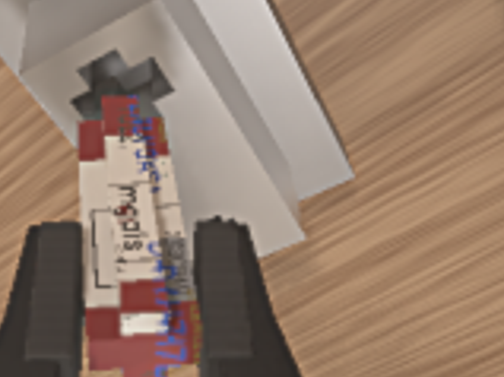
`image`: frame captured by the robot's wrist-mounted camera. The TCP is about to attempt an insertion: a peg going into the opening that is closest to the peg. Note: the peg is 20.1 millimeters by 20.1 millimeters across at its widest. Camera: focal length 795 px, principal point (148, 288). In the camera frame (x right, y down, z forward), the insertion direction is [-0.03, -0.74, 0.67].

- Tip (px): (120, 133)
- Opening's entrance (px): (122, 95)
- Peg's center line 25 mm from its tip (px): (127, 199)
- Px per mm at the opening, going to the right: 4.2
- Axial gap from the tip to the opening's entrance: 7.2 mm
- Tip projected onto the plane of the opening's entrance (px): (120, 115)
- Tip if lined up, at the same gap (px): (122, 113)
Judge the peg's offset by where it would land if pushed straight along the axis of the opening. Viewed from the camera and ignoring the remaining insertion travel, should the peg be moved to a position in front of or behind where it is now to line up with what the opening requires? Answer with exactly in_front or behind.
in_front
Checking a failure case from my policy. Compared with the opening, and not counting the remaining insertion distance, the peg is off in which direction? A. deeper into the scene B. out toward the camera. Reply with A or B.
A
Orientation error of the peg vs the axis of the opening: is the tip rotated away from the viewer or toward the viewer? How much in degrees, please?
3° away
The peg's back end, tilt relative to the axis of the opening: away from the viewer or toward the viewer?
Toward
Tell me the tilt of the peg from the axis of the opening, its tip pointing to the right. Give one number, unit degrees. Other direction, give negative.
-3
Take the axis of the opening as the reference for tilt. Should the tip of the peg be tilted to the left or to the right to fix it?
The tip should be tilted to the right.
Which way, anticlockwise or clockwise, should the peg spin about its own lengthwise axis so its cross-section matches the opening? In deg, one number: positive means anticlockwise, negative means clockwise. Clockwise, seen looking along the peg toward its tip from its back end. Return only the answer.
30
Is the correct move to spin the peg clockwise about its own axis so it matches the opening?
No
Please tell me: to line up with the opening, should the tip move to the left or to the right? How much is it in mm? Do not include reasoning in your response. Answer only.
0.5 mm right
